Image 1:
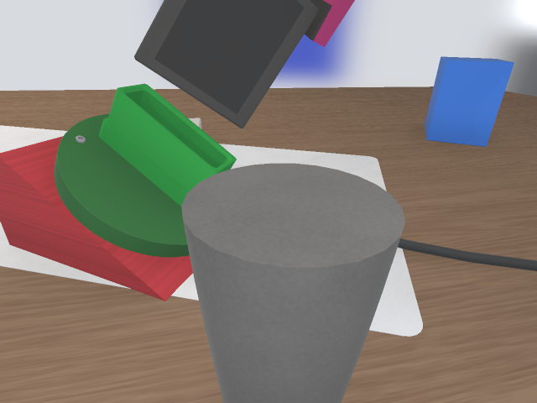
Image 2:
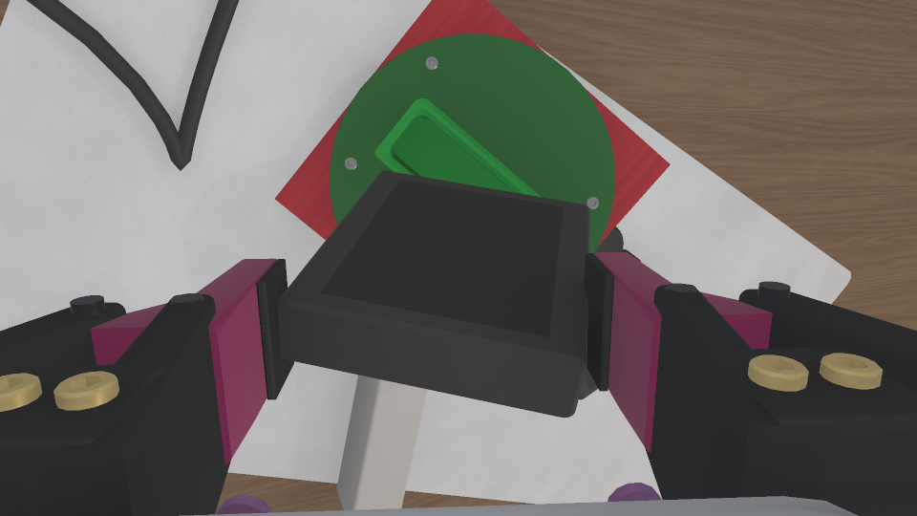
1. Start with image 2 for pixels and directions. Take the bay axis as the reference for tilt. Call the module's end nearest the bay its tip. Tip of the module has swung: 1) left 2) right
2
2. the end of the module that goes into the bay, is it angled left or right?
right
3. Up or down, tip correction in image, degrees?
Down 19°
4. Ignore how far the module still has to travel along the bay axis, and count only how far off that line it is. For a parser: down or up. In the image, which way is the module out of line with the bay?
down
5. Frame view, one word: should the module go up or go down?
up
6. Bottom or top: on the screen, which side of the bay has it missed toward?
bottom
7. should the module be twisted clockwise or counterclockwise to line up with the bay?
clockwise
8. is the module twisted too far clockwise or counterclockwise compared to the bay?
counterclockwise
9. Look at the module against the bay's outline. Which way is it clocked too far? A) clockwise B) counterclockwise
B
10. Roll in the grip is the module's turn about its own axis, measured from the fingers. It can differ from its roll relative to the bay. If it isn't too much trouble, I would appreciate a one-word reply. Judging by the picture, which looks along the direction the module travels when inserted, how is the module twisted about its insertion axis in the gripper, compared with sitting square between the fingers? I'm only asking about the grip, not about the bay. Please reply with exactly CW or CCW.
CW
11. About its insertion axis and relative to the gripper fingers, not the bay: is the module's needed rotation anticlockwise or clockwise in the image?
anticlockwise
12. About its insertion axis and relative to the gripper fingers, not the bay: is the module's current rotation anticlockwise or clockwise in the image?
clockwise
